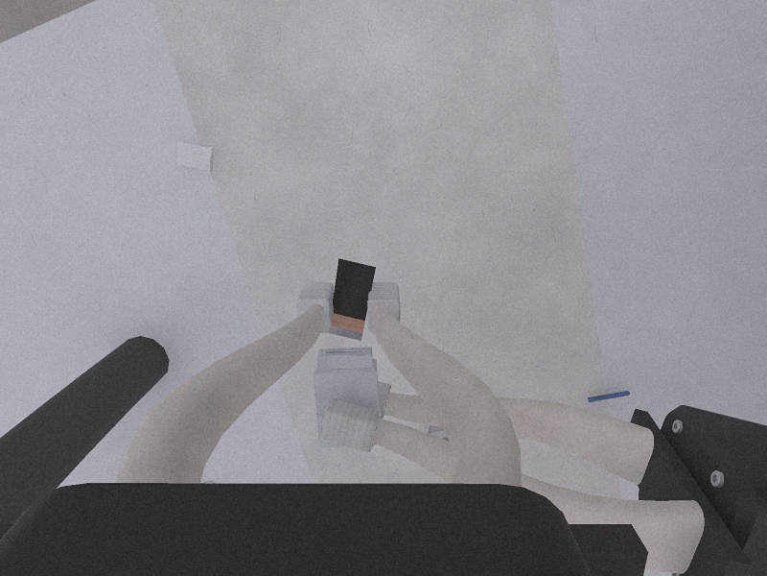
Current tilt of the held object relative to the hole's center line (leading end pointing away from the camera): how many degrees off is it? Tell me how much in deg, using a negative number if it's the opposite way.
25
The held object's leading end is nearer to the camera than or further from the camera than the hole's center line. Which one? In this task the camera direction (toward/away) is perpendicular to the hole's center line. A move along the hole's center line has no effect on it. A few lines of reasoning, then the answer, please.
Leading end at [344, 336], hole at [344, 351]
Gap along the axis ≈ 4.6 mm
Pushed straight in, it lands at [345, 347]
Its miss has a component of 3.7 px further from the camera
Scale that way ≈ 1.02 px/mm
Offset = 3.7 / 1.02 = 3.6 mm
=> further
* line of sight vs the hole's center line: 68 deg
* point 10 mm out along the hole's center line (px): [343, 325]
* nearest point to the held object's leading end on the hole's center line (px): [344, 339]
